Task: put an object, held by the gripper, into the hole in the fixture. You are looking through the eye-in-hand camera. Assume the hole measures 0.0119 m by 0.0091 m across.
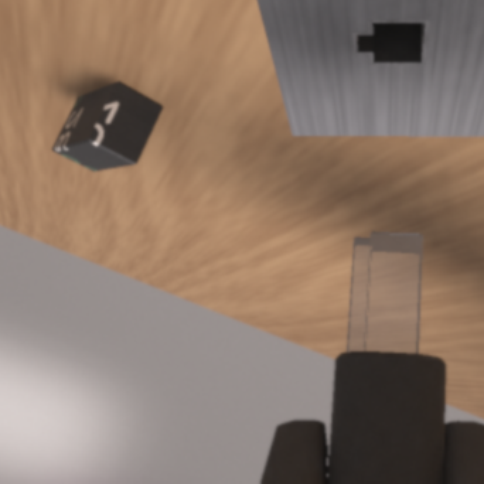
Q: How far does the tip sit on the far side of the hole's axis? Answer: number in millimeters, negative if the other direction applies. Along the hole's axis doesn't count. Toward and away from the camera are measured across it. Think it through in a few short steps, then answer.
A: Tip at [396, 243], hole at [398, 43]
Gap along the axis ≈ 26.7 mm
Pushed straight in, it lands at [396, 60]
Its miss has a component of 16.8 px farther from the camera
Scale that way ≈ 3.25 px/mm
Offset = 16.8 / 3.25 = 5.2 mm
Answer: 5.2

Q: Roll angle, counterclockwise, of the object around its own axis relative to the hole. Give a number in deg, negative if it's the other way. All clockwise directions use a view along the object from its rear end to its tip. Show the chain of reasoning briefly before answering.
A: Across its tip, its midline runs from [362, 241] to [429, 244]
Matched to the hole, that would run from [362, 241] to [429, 244]
So it's rolled about 0°
Answer: 0

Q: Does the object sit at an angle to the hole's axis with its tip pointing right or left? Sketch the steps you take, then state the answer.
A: Tip at [396, 243]
20 mm back along its center line: [388, 400]
If it were straight, that would be at [395, 400]
The difference has a component of 6.9 px left
At about 8.08 px/mm, that's 6.9 / 8.08 = 0.9 mm
Its rear end leans asin(0.9 / 20) = 3° that way, so its tip points right
Answer: right

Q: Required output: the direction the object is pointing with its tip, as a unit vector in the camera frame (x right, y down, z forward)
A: [0.05, -0.94, 0.34]

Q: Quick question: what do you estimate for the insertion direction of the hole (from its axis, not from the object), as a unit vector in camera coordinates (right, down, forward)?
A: [0.01, -0.93, 0.36]

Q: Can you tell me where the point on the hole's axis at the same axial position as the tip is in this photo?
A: [398, 232]

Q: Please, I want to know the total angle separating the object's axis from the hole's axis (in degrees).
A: 3°
